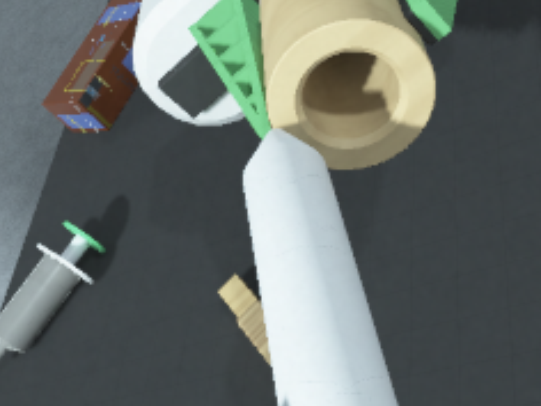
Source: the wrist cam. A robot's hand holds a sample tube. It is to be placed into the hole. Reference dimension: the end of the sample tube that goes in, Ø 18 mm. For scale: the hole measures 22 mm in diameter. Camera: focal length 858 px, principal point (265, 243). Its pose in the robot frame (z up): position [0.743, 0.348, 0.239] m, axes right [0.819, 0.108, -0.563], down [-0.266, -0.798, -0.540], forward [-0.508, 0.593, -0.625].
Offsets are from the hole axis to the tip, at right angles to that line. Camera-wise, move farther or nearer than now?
Nearer
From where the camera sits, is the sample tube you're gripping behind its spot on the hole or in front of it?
Behind
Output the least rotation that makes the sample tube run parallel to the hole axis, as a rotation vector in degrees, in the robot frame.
[-3, -1, -3]
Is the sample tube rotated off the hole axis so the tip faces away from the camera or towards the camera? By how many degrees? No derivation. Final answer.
Towards, 1°
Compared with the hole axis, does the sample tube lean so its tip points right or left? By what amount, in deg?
Left, 4°
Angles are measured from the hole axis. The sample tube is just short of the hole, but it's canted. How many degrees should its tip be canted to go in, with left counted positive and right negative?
-4°
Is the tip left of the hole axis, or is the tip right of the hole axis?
Left
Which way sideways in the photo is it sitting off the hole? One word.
left
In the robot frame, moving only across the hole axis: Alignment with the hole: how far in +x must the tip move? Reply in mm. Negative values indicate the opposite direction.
17.9
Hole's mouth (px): (351, 100)
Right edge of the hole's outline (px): (401, 92)
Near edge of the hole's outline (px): (346, 55)
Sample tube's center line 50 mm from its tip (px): (309, 284)
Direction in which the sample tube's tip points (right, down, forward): [-0.11, -0.63, 0.77]
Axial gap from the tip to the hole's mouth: 1.1 mm
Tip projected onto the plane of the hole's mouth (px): (276, 134)
